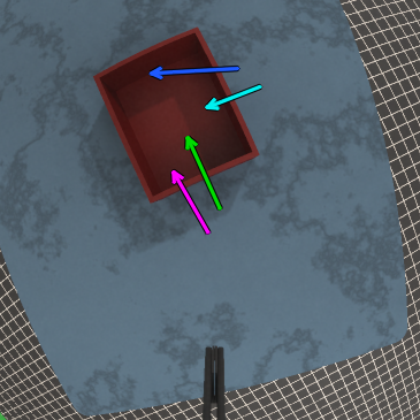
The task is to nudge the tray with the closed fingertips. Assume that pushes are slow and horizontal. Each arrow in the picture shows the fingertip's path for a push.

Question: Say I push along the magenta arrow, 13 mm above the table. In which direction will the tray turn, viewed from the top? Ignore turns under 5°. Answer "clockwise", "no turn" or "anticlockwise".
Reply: clockwise
